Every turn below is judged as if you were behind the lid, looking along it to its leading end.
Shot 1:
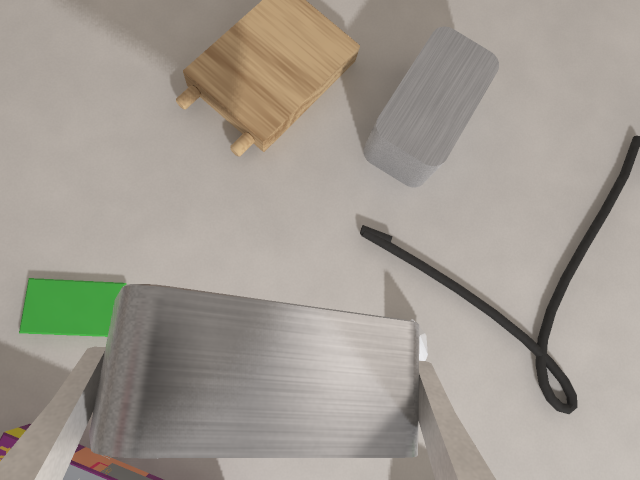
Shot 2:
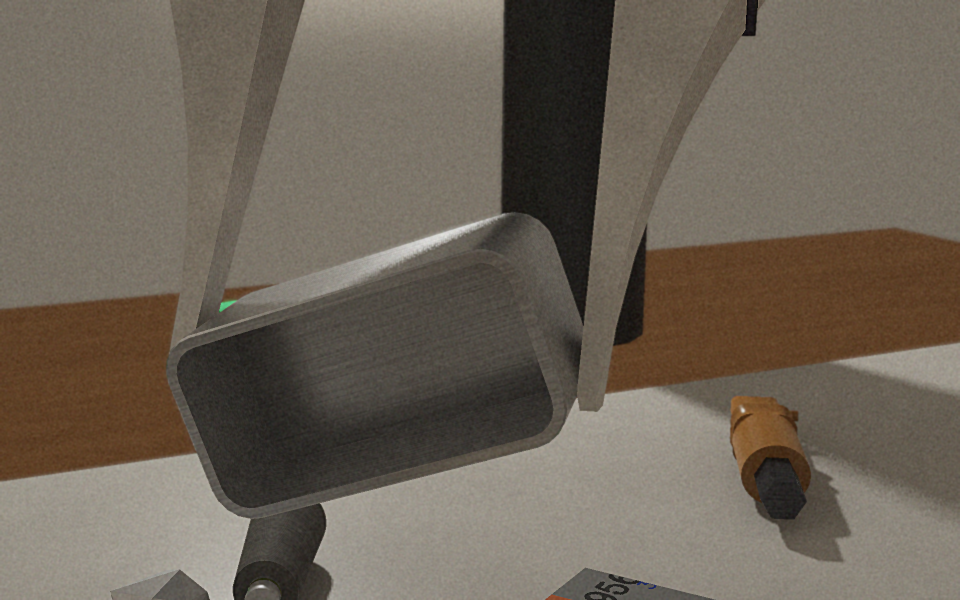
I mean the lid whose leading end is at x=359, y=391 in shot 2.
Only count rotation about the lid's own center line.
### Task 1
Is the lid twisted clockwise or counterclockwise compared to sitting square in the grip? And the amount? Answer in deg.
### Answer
clockwise, 20°
